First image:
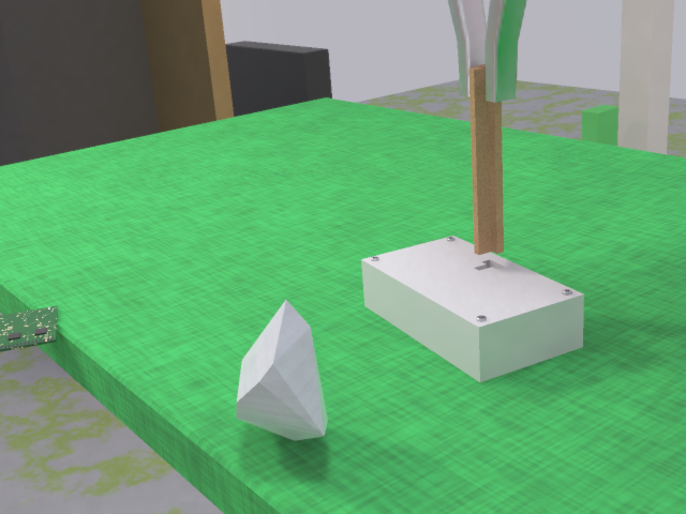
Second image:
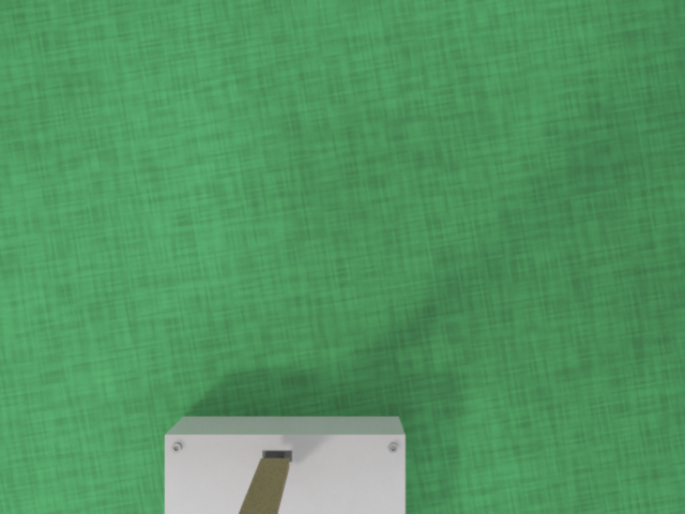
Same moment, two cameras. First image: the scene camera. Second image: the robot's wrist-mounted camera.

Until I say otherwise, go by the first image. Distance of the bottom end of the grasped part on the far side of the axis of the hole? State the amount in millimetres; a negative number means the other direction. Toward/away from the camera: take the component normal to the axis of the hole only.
0
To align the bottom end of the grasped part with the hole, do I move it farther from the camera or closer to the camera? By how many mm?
0 mm
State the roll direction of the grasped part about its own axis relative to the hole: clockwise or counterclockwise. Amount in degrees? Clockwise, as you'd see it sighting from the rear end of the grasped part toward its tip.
0°
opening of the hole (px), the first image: x=486, y=266
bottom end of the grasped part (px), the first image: x=486, y=251
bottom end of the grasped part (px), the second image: x=275, y=472
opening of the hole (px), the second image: x=277, y=465
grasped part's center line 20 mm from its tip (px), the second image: x=268, y=493
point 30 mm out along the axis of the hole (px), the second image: x=268, y=494
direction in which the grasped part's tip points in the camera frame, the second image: [0.00, 0.00, 1.00]
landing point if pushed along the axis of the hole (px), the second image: x=277, y=465
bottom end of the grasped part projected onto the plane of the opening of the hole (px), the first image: x=486, y=266
